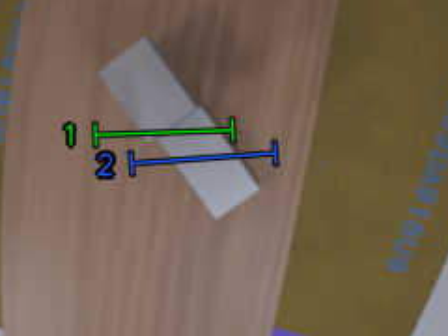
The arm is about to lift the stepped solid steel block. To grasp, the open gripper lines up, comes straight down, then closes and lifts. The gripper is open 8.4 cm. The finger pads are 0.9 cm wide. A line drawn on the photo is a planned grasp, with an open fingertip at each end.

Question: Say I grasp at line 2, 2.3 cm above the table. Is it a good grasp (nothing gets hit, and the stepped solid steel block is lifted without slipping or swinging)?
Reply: No.
